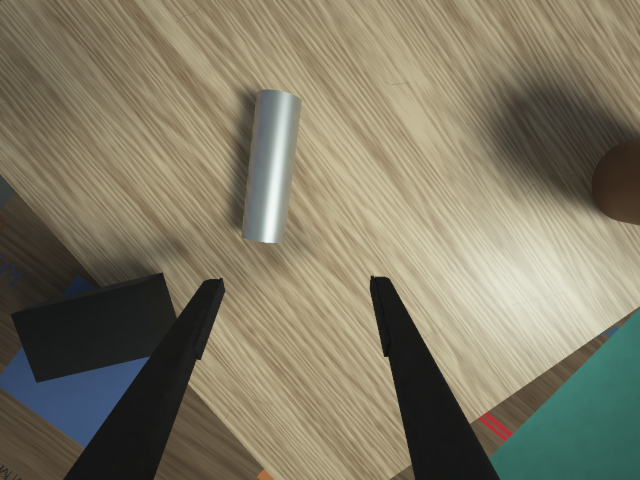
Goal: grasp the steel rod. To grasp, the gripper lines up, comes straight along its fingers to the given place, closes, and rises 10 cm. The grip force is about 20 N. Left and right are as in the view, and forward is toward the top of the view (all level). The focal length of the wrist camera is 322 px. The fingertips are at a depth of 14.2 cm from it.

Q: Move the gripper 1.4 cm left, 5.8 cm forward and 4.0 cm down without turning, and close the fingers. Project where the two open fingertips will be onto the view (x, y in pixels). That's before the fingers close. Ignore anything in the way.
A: (215, 158) and (333, 157)

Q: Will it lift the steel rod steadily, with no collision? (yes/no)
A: yes
